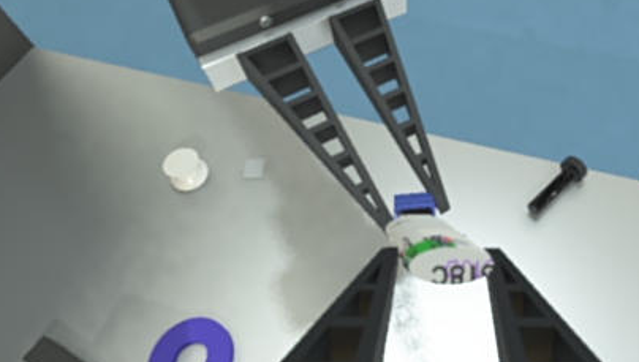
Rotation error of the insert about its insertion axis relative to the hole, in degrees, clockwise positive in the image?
+5
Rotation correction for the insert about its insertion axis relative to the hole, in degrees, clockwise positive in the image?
-5
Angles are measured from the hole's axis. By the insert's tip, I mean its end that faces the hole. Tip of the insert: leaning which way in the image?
Left
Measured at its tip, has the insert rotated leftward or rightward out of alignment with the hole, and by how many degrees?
Leftward, 5°
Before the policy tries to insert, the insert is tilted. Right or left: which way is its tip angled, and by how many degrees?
Left, 5 degrees
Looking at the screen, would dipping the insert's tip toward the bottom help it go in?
No
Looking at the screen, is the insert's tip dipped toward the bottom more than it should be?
Yes
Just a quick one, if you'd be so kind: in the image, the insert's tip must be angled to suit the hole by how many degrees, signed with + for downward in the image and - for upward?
-7°
